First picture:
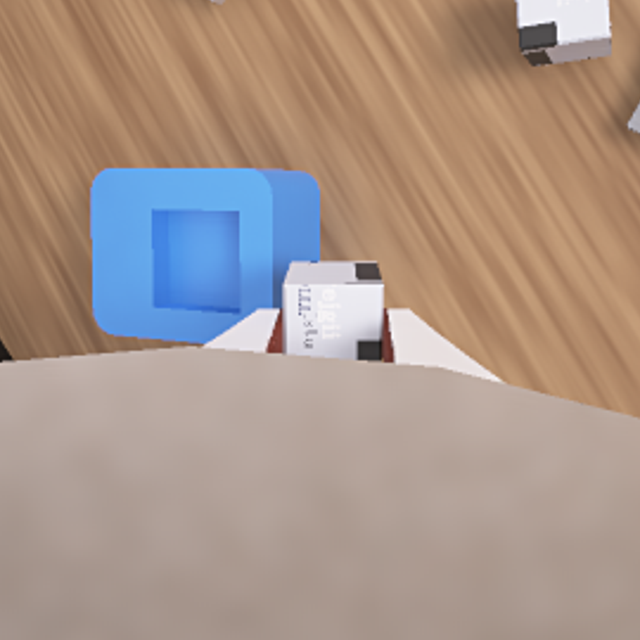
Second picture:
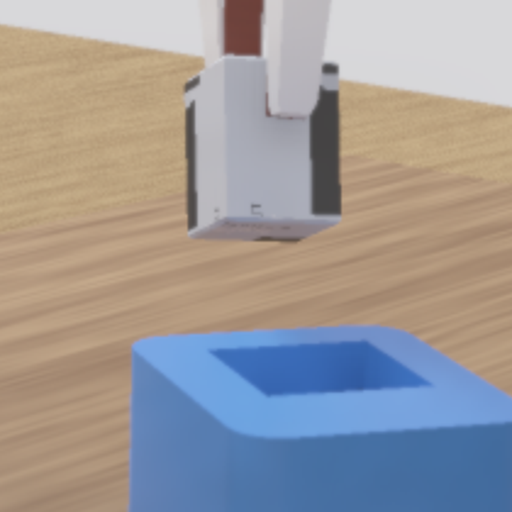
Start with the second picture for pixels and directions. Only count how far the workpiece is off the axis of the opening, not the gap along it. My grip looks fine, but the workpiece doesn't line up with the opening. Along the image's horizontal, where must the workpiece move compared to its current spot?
To the right of it.
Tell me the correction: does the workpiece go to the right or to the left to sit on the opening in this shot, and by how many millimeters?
To the right, 8.6 millimeters
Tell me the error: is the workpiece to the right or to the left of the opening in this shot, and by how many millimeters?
To the left, 8.6 millimeters
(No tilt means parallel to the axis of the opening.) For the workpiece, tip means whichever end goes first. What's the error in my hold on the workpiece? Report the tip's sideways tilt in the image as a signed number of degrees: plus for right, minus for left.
4°
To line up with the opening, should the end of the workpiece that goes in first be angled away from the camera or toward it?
away
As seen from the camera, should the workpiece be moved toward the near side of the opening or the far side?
near
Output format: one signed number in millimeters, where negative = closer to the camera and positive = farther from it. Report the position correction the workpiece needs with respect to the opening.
-38.0
